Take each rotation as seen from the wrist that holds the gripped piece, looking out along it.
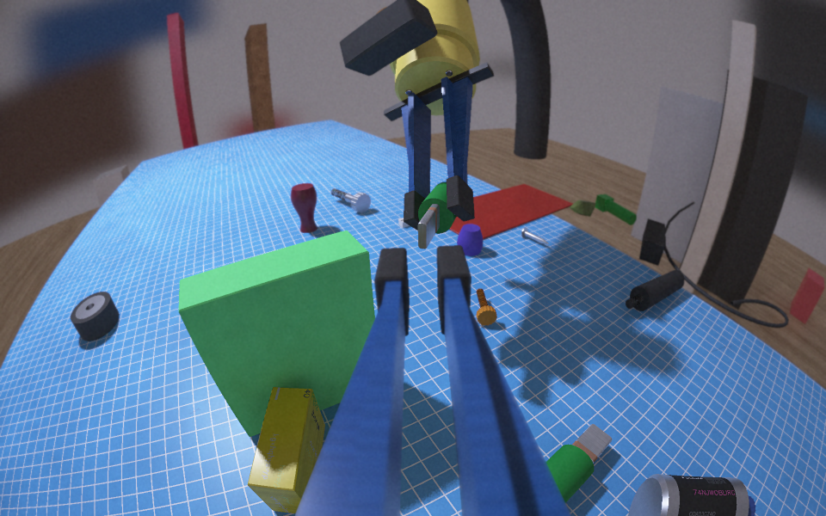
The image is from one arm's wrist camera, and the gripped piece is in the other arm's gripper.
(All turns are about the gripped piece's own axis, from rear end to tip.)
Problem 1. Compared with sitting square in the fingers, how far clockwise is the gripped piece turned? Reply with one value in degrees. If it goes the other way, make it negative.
-26
